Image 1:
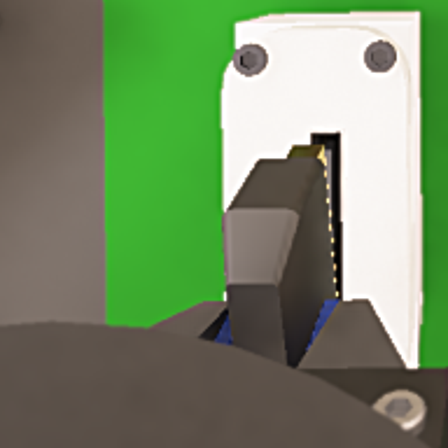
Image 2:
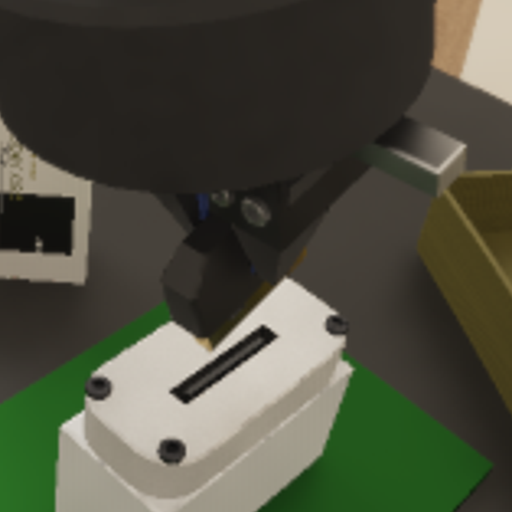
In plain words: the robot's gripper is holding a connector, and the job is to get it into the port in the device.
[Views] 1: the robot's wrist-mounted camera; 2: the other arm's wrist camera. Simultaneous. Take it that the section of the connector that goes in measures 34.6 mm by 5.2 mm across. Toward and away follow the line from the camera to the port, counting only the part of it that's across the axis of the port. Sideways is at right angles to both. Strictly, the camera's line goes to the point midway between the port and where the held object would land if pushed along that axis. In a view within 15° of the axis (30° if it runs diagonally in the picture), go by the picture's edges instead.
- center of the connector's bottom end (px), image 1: x=316, y=236
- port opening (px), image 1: x=327, y=223
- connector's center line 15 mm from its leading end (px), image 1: x=292, y=294
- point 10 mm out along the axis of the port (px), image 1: x=319, y=239
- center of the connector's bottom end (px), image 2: x=252, y=298
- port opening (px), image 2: x=226, y=363
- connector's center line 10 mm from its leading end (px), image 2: x=247, y=270
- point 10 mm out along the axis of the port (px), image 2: x=232, y=334
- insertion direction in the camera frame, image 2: [-0.01, 0.72, 0.69]
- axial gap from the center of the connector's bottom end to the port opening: 20 mm
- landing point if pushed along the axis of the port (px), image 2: x=238, y=358
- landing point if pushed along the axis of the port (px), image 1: x=331, y=204
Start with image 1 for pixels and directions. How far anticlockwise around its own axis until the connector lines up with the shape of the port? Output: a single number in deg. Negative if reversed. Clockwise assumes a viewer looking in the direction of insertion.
-1
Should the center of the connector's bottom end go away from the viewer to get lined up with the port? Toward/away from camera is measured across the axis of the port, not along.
yes
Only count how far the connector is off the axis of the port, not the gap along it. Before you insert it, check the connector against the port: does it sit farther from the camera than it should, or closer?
Closer
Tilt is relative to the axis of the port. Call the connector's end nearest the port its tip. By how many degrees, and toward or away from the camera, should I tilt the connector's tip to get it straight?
19 degrees, away from the camera.
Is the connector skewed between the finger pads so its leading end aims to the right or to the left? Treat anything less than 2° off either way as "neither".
neither
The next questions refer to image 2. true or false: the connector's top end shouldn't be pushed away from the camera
false
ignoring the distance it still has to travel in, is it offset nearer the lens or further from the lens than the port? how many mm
further from the lens, 3 mm
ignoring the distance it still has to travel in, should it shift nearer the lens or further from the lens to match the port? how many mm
nearer the lens, 3 mm
